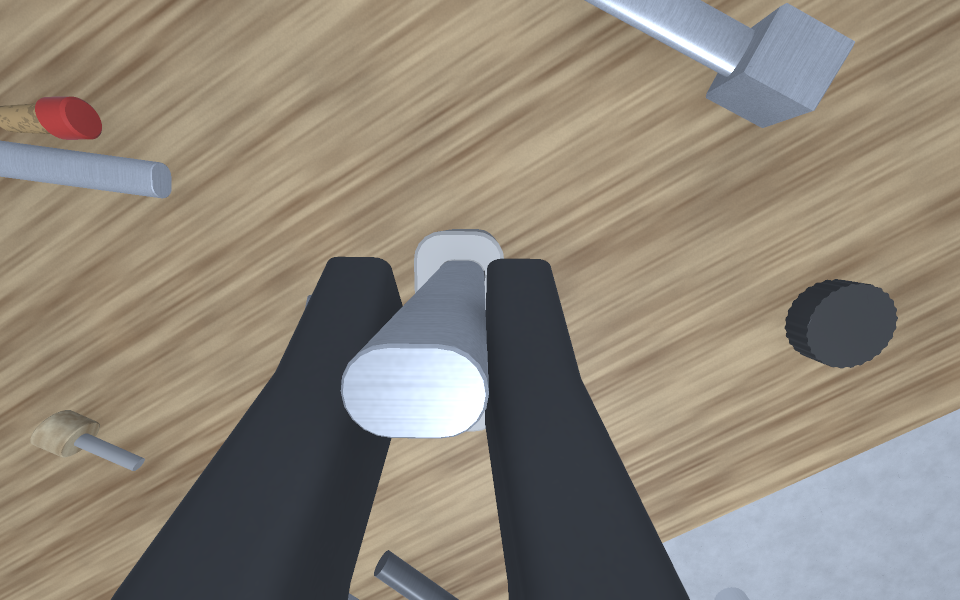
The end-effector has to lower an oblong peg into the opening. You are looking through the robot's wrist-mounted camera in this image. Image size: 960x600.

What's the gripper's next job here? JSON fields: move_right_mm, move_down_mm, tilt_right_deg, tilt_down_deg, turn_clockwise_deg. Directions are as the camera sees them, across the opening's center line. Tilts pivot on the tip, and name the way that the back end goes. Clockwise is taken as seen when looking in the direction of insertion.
{"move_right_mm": 0.0, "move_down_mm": 0.2, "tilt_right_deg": 0, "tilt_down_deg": 0, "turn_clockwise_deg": 0}
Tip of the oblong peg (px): (461, 276)
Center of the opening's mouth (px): (461, 276)
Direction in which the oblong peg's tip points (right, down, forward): [0.01, -0.21, 0.98]
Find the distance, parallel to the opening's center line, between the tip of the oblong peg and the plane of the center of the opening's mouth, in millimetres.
Can't tell exactly from nearly end-on: roughly 0 to 9 mm. A side view would help.
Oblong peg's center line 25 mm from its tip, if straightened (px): (454, 290)
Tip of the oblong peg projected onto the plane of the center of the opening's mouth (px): (461, 275)
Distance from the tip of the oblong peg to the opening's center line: 0 mm
